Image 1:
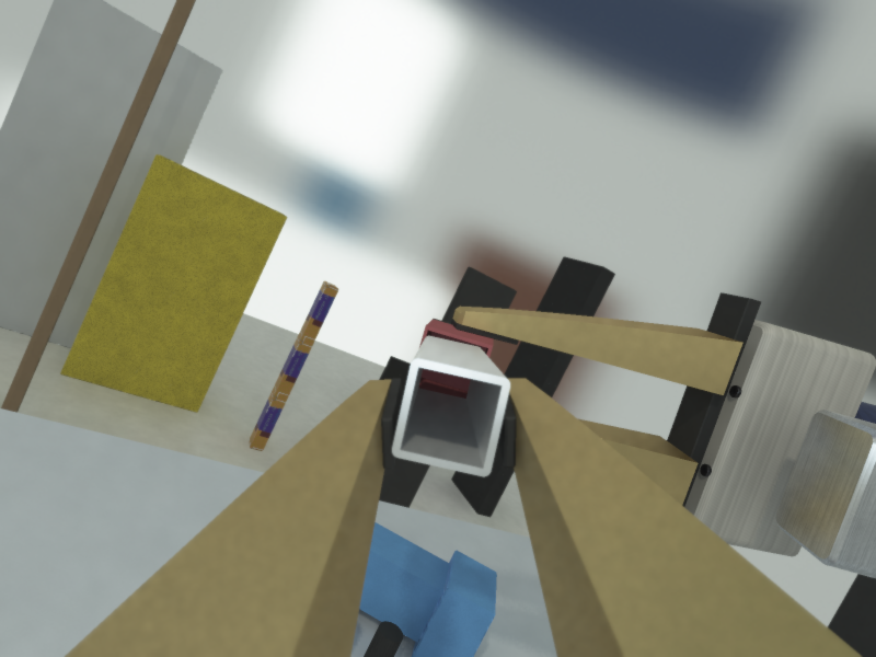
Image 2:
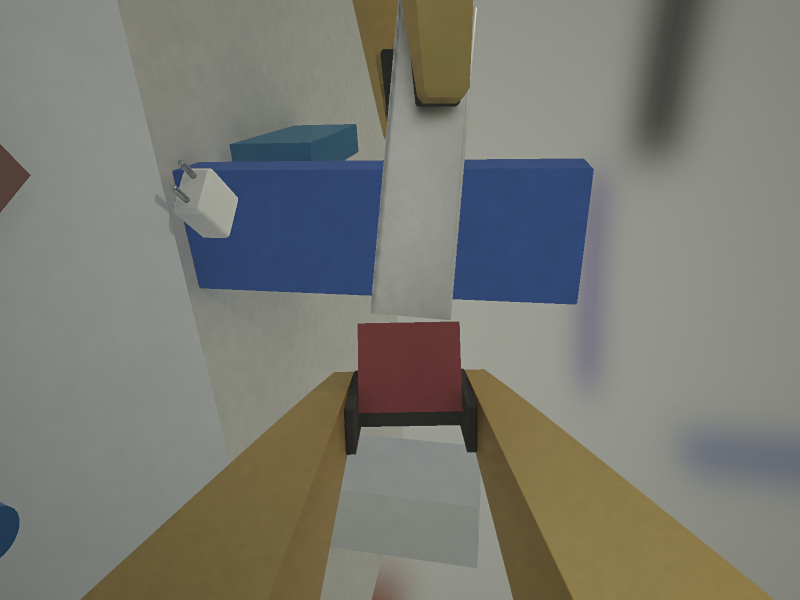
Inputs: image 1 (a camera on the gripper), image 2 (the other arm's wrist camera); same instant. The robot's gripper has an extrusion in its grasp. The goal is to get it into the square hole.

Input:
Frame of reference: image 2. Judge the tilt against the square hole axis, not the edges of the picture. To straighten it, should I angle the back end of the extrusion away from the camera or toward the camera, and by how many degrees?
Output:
Away from the camera, 4 degrees
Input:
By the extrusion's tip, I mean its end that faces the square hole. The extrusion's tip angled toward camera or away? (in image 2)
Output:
away
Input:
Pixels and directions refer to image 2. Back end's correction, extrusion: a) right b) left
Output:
b
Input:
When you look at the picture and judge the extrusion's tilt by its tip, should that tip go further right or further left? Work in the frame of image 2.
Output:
The tip should go further right.
